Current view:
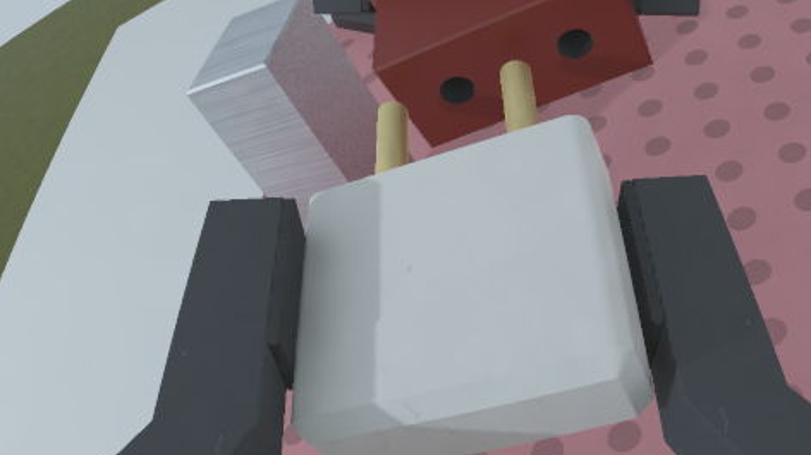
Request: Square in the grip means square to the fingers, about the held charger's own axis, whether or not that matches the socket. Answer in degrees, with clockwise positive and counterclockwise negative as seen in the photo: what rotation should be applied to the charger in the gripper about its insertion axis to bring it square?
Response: +19.9°

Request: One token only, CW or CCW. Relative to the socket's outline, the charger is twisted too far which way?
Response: CW

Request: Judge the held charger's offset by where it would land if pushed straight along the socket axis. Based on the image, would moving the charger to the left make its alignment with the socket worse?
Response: Yes

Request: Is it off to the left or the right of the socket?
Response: left

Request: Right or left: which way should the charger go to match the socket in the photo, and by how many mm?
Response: Right, 9.3 mm
